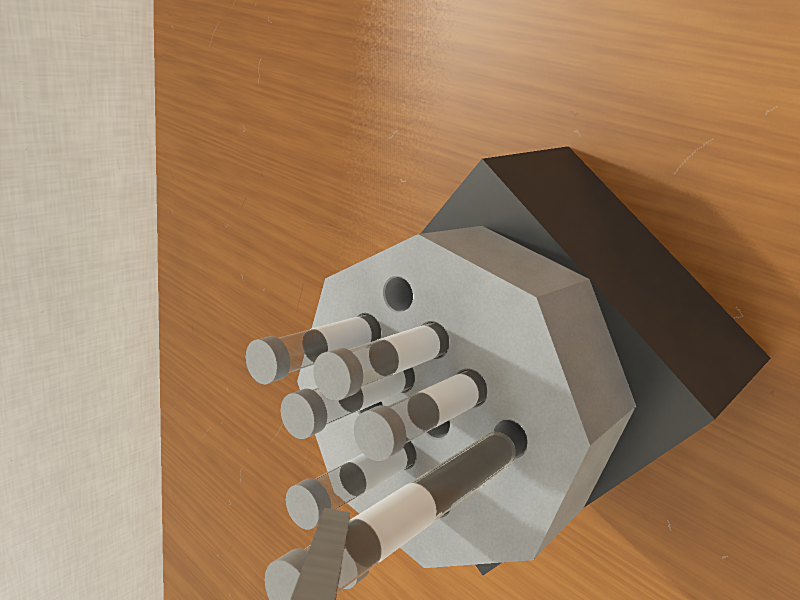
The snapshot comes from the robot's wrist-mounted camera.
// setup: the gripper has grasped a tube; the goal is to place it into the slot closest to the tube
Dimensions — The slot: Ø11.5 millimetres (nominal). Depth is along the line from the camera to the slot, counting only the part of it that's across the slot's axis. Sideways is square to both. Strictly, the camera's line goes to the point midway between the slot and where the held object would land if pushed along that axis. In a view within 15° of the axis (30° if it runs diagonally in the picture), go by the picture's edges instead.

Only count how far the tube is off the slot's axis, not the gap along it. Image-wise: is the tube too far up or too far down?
Too far down
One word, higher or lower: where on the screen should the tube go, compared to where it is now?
higher
